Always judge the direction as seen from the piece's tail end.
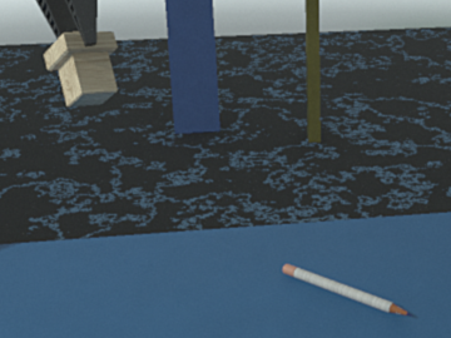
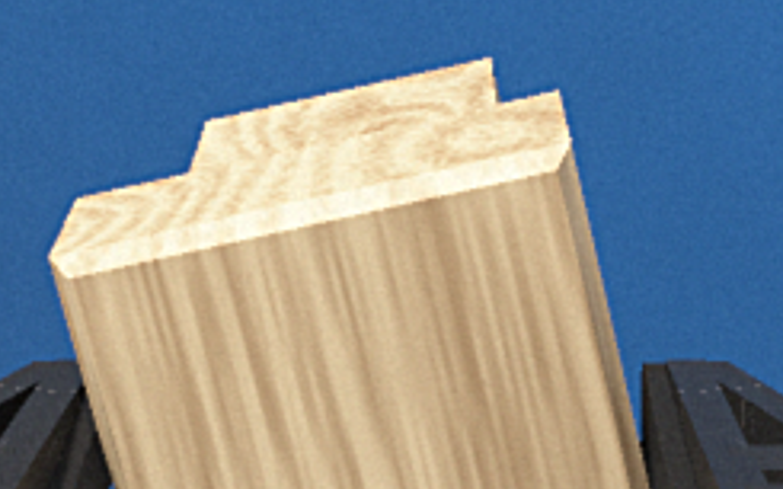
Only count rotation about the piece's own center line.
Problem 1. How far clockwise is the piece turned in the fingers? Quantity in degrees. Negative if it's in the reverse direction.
-13
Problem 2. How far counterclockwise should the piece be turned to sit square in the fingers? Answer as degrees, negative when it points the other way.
-13
